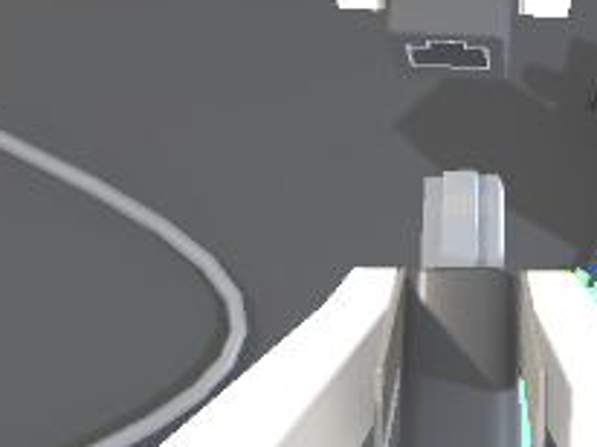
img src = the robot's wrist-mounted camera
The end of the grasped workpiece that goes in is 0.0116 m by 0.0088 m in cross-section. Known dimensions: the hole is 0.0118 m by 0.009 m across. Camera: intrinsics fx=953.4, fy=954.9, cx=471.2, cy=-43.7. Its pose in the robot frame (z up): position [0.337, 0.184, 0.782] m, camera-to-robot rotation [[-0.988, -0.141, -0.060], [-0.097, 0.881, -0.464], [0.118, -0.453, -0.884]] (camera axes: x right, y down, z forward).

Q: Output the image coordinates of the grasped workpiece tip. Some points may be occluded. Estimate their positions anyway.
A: (464,183)

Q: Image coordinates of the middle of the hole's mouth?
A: (448,57)

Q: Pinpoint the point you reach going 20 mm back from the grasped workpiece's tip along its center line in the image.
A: (462,315)

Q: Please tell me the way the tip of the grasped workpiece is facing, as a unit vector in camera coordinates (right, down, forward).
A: [0.01, -0.83, 0.56]

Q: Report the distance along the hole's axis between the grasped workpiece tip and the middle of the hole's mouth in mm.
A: 16.9 mm

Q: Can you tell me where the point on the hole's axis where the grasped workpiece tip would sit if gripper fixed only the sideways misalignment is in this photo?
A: (439,162)

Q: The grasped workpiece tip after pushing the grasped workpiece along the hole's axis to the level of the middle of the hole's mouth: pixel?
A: (472,82)

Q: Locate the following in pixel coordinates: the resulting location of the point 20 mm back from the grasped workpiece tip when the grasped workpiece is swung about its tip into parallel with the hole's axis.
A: (455,317)

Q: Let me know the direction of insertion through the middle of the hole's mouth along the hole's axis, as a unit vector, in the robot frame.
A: [0.02, -1.00, -0.03]

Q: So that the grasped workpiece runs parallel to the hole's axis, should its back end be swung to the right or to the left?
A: left

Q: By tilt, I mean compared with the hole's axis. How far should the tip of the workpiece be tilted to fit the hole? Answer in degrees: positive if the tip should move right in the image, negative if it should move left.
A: +2.9°

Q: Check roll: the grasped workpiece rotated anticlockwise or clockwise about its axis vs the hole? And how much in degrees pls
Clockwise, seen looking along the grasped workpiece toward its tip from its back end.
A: 4.5° anticlockwise

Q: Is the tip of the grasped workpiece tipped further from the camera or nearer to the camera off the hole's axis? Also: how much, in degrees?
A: 4.8° further

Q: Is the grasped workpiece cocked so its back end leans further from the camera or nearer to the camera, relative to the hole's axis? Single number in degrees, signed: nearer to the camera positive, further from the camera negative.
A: 4.8

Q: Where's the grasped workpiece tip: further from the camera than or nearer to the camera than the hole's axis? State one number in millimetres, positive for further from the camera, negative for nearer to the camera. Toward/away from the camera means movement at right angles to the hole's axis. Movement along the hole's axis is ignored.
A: 9.5

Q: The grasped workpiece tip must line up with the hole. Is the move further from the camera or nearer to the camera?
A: nearer

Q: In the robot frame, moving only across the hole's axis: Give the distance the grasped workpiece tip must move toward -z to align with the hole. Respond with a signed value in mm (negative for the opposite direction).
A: -9.2

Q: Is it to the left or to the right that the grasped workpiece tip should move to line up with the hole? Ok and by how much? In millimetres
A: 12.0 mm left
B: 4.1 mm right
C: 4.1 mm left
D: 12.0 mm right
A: C

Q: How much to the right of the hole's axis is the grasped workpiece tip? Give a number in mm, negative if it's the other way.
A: 4.1
